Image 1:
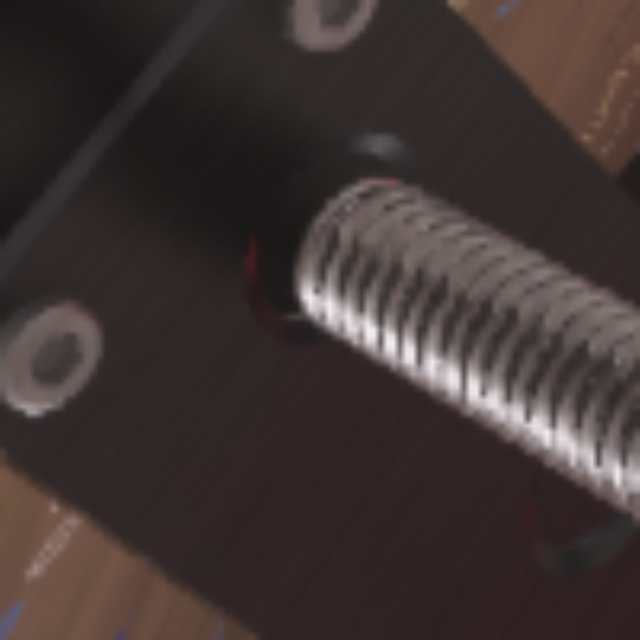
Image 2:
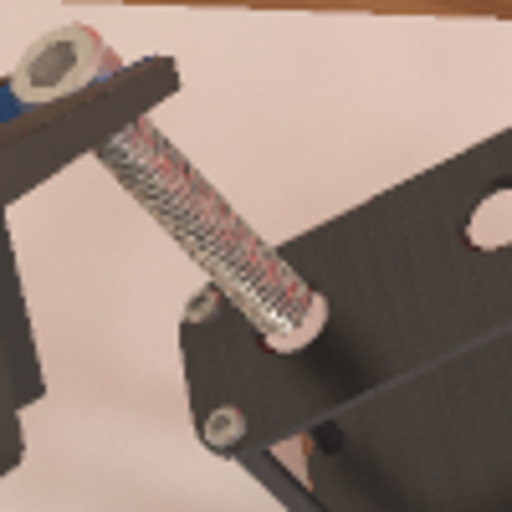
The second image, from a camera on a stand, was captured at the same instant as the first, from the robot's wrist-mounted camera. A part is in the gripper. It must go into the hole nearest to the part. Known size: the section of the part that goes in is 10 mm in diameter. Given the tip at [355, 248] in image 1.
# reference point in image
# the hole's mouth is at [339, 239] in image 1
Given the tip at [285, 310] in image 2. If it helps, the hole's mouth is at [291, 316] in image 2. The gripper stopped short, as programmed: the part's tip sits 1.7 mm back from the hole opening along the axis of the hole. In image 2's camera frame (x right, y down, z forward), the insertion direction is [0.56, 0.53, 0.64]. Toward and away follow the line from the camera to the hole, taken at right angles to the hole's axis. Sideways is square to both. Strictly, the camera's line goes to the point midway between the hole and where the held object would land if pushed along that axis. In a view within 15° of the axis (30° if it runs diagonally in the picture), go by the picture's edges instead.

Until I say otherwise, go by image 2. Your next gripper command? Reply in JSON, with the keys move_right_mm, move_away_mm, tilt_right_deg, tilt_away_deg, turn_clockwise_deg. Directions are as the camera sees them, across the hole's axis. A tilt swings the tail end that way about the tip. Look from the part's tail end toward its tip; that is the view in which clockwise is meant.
{"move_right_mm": 0.0, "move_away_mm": 0.0, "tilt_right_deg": 0, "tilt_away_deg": 0, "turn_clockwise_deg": 0}
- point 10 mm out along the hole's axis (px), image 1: [438, 296]
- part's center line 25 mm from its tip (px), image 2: [202, 222]
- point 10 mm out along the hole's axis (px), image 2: [258, 282]
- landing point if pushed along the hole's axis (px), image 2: [291, 316]
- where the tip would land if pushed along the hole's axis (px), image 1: [339, 239]
